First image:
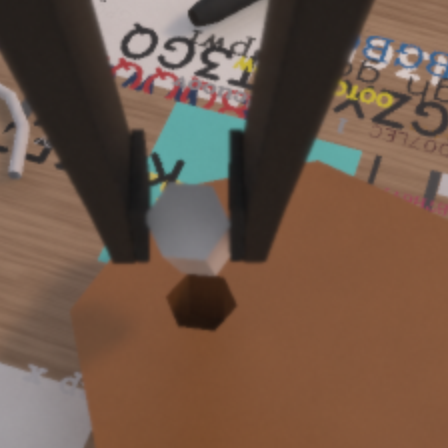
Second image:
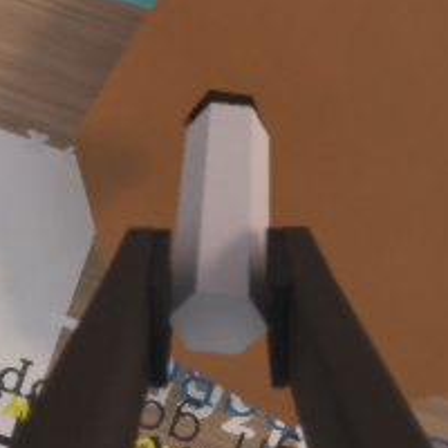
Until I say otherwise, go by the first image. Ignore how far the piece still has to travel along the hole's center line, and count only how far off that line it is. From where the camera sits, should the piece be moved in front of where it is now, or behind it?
in front

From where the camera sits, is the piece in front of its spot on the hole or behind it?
behind

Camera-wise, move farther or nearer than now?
Nearer

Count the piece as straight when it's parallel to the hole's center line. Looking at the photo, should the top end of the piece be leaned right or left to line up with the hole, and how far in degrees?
Right, 3°

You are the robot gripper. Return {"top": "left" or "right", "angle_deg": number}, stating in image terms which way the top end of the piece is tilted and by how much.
{"top": "left", "angle_deg": 3}

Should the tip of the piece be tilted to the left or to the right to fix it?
The tip should be tilted to the left.

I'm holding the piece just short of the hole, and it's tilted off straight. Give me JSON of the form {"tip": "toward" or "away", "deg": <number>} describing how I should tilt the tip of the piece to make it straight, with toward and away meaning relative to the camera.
{"tip": "toward", "deg": 28}
